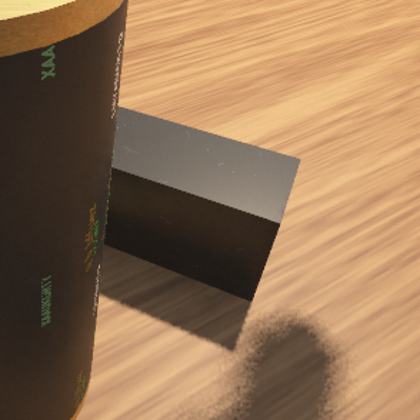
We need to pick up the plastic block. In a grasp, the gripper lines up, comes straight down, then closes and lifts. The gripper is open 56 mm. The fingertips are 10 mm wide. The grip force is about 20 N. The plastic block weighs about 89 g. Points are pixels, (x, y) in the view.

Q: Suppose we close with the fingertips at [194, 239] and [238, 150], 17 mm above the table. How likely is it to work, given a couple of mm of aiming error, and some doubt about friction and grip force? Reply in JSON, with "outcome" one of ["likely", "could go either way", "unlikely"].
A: {"outcome": "could go either way"}
